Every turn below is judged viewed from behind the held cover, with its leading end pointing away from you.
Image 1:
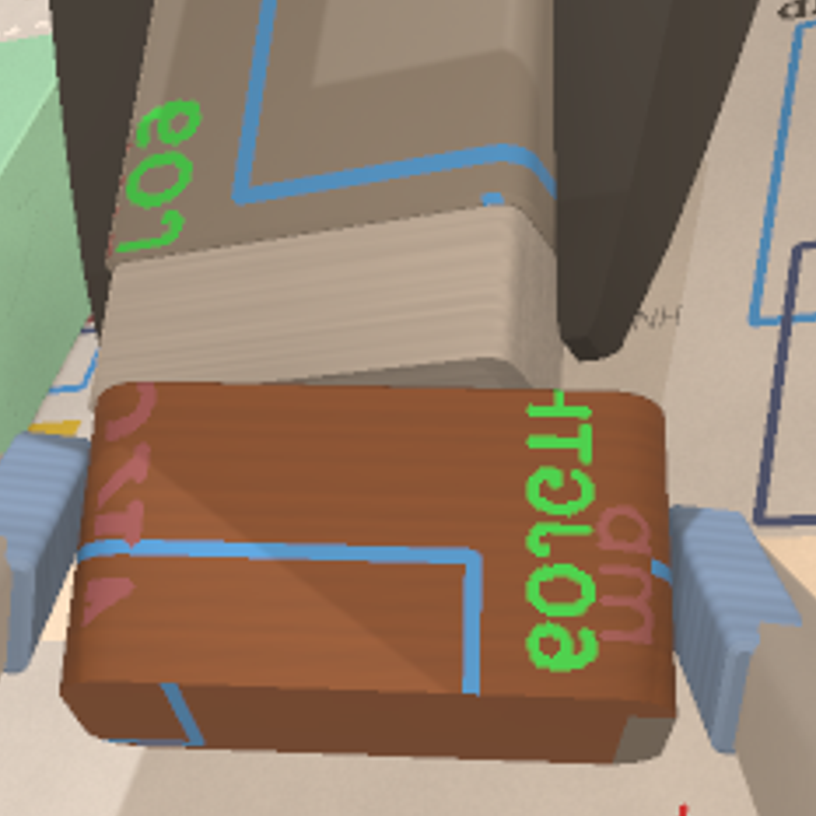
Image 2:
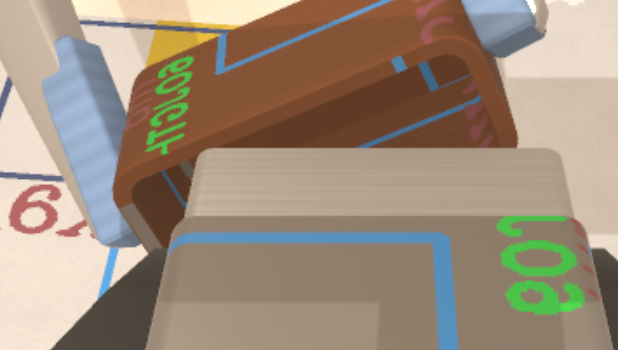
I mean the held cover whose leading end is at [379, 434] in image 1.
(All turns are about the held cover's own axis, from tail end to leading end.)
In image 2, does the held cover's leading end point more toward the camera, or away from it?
Toward
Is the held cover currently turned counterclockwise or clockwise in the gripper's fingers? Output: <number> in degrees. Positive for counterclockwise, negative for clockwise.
7
